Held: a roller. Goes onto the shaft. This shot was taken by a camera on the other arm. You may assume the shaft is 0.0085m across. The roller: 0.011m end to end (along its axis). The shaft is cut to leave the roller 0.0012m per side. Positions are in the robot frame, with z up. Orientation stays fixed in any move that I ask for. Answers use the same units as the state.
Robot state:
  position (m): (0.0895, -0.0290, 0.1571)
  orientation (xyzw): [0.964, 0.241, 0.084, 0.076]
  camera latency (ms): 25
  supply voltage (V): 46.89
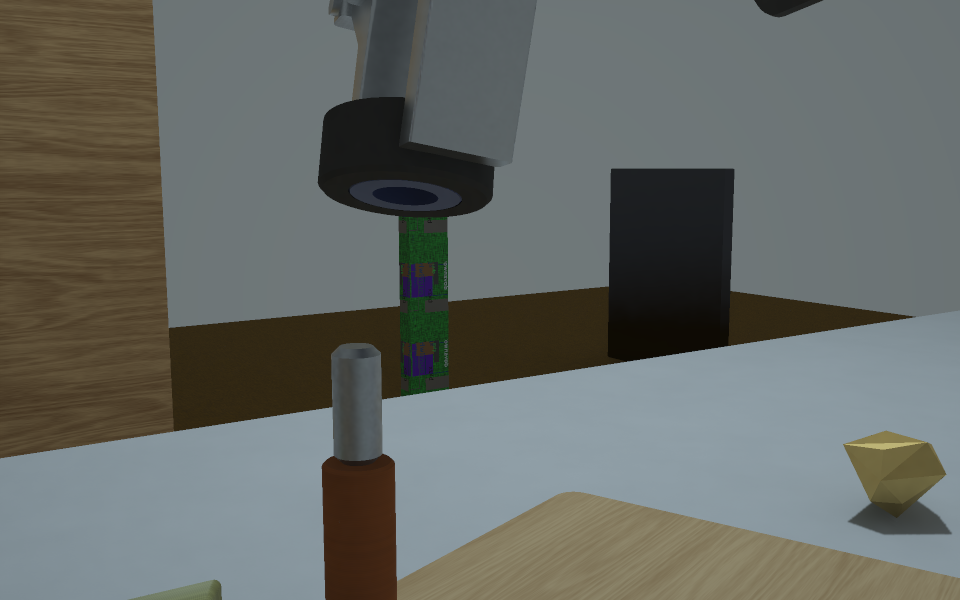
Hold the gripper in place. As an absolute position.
(0.0895, -0.0290, 0.1571)

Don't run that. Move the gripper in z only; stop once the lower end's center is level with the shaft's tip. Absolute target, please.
(0.0895, -0.0290, 0.1315)
